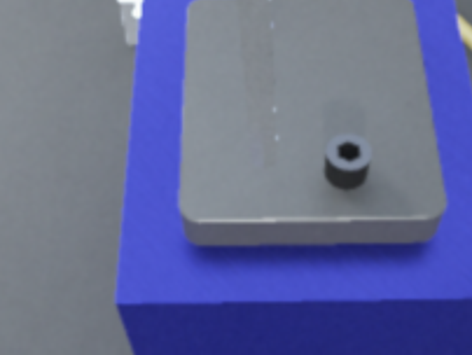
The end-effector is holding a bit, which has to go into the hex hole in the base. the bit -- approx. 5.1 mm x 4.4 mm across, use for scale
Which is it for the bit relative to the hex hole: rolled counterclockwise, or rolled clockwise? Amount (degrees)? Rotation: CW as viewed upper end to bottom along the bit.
Hard to tell from this view: probably between 4° clockwise and 24° counterclockwise. I'd look again from closer, or from another side.
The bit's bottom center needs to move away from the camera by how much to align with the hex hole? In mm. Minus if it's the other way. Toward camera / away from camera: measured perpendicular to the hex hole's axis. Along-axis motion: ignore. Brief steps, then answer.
Bottom at (264, 158), hex hole at (348, 151)
Gap along the axis ≈ 20.7 mm
Pushed straight in, it lands at (263, 222)
Its miss has a component of 78.0 px closer to the camera
Scale that way ≈ 4.09 px/mm
Offset = 78.0 / 4.09 = 19.1 mm
=> 19.1
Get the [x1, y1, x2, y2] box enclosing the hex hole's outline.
[337, 141, 360, 161]
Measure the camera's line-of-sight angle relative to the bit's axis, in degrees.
37°
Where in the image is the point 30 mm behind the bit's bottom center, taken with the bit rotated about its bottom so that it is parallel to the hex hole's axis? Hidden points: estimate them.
(265, 27)
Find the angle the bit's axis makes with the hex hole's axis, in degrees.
3°
